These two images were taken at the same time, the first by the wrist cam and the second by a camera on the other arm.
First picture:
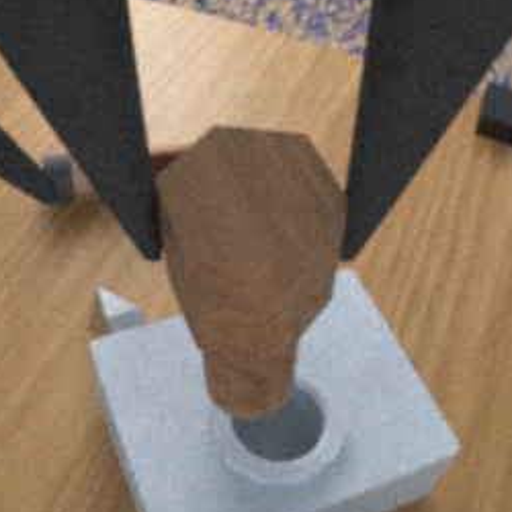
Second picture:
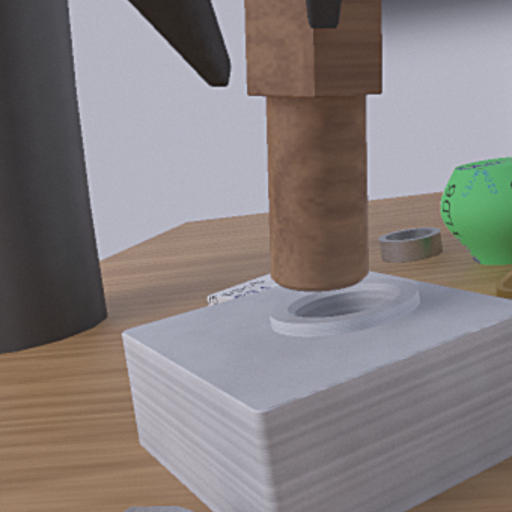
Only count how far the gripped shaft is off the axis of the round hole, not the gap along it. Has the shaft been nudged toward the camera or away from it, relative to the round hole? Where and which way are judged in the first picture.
Away from it
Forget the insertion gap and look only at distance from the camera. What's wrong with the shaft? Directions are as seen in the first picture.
Too far from the camera.
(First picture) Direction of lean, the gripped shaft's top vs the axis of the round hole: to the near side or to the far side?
near side
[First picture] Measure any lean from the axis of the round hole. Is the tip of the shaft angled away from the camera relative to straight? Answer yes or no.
yes
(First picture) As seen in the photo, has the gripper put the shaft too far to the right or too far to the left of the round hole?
It has put it too far to the left.
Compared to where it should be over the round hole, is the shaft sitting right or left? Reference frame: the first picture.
left
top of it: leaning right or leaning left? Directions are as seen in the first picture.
left
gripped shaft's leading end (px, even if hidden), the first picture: (249, 381)
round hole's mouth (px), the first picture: (278, 417)
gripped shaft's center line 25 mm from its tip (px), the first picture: (249, 348)
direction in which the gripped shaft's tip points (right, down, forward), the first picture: [0.00, 0.53, 0.85]
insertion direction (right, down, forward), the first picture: [-0.08, 0.62, 0.78]
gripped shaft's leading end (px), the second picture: (320, 278)
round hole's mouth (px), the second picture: (344, 299)
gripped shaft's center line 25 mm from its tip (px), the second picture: (318, 200)
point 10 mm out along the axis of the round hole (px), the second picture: (340, 269)
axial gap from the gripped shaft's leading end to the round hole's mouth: 10.9 mm
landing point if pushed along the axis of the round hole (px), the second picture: (325, 312)
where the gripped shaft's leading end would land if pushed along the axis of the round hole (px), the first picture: (247, 397)
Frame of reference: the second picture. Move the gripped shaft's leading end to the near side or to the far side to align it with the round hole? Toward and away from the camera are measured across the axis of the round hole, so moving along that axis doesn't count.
far side
